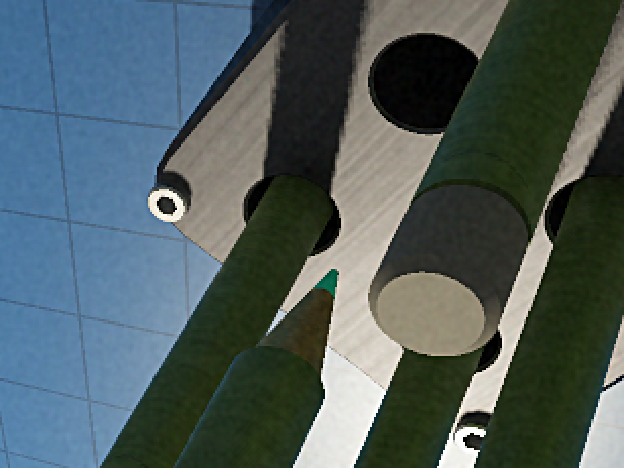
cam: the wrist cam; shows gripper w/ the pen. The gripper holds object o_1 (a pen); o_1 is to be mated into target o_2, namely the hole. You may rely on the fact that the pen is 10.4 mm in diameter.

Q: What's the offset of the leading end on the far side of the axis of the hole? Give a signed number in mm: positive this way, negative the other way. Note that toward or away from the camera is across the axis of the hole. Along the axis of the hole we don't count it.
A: 0.4
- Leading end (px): (334, 272)
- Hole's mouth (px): (426, 85)
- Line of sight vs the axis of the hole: 32°
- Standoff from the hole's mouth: 41.8 mm
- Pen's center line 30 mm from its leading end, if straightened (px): (245, 443)
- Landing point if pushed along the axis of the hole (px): (429, 89)
